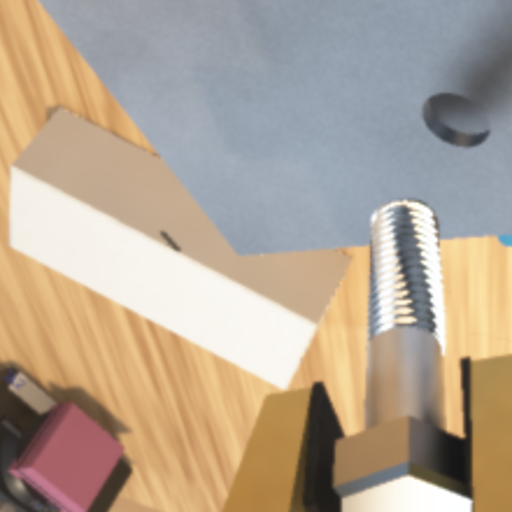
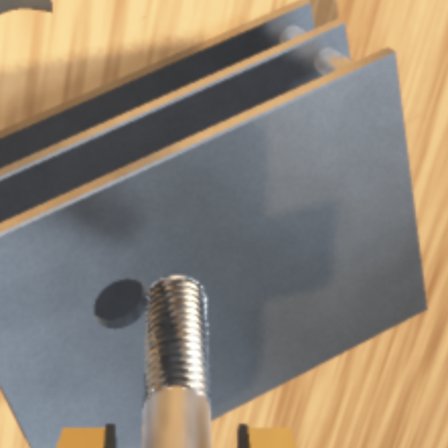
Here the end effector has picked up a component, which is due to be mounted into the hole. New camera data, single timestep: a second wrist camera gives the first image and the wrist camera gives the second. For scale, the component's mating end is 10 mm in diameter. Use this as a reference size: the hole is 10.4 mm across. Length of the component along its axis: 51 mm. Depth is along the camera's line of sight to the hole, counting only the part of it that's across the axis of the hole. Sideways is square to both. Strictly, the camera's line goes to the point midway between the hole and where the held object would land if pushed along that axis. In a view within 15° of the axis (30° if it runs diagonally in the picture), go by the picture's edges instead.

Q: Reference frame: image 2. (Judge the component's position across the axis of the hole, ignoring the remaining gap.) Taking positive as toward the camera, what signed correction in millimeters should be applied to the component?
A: -5 mm
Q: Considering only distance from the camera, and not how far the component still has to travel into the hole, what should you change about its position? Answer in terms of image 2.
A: Move it farther from the camera
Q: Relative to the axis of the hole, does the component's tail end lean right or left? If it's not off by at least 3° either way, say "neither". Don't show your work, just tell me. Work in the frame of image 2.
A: Left
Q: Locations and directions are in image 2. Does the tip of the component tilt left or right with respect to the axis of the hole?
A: Right
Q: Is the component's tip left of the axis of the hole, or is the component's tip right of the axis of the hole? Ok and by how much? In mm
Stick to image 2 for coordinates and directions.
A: 8 mm right
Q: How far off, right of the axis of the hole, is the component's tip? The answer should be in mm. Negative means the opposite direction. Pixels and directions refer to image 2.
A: +8
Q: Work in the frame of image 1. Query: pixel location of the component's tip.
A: (405, 223)
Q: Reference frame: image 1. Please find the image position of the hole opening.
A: (455, 120)
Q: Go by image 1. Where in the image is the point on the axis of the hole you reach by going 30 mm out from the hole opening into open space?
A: (376, 276)
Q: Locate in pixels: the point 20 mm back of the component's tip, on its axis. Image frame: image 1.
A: (405, 321)
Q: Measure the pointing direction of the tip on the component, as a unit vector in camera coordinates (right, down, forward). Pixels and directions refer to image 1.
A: [0.01, -0.60, 0.80]
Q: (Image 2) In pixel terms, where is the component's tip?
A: (176, 297)
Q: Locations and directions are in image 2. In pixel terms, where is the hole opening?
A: (121, 304)
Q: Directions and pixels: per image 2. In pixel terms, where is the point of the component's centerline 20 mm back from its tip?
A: (176, 383)
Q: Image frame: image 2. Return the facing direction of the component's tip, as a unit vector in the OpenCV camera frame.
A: [0.01, -0.60, 0.80]
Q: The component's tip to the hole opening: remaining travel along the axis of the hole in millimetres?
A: 13 mm
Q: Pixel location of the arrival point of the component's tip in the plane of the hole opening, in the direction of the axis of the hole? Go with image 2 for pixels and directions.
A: (146, 258)
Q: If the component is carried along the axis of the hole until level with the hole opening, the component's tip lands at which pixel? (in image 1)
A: (436, 160)
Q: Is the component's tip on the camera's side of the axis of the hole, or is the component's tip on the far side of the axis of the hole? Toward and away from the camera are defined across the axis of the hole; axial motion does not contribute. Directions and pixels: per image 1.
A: Far side
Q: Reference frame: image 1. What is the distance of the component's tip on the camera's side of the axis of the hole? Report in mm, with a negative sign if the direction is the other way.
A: -10
